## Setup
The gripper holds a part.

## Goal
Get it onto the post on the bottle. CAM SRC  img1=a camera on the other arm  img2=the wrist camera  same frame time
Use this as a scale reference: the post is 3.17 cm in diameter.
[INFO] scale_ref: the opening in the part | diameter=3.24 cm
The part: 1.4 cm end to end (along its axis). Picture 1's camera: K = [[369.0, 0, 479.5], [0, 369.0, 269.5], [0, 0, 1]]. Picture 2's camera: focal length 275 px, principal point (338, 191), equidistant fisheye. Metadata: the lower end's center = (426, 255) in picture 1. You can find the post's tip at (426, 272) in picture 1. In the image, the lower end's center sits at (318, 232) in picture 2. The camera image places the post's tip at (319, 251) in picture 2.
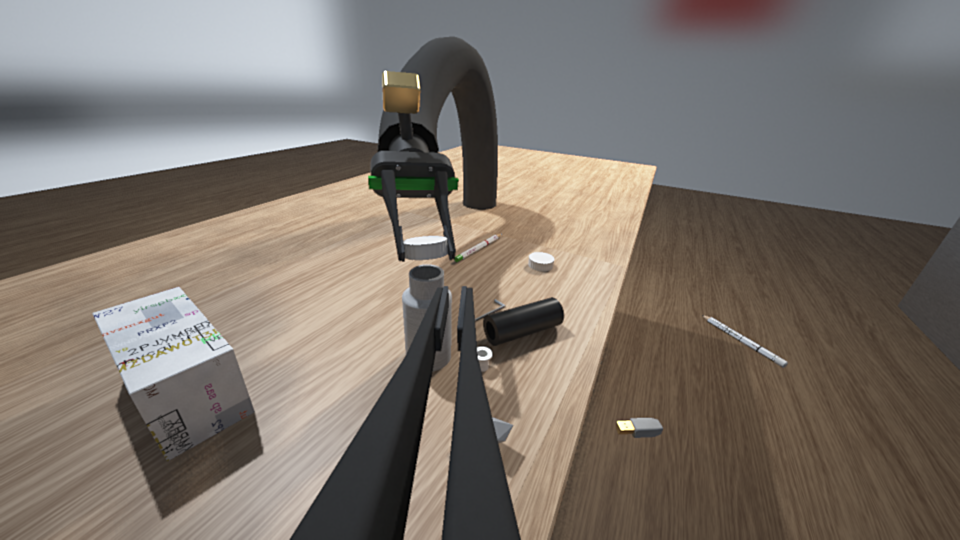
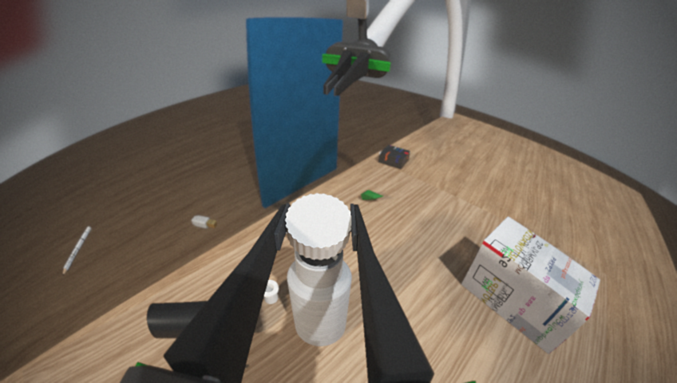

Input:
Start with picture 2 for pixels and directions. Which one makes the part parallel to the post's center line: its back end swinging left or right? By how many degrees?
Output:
Left, 1 degree

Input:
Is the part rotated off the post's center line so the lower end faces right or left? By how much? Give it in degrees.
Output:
Left, 1 degree

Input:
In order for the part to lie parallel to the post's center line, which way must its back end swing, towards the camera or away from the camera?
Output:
Away

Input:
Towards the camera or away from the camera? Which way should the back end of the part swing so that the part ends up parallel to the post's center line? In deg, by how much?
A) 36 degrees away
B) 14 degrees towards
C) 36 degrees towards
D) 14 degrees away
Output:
D
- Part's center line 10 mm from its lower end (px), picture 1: (425, 244)
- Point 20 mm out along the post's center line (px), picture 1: (425, 252)
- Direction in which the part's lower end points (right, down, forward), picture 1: [0.05, 0.96, 0.26]
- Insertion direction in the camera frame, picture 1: [-0.05, 0.88, 0.47]
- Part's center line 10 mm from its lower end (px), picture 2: (318, 222)
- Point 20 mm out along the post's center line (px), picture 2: (318, 228)
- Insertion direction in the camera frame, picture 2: [-0.04, 0.83, 0.56]
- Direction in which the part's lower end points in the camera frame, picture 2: [-0.08, 0.67, 0.74]
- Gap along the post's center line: 17 mm
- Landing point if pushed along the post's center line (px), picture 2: (318, 251)
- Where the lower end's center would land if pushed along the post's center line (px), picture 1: (426, 272)

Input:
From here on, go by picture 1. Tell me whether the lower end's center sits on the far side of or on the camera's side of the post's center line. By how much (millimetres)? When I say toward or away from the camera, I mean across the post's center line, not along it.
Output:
0 mm
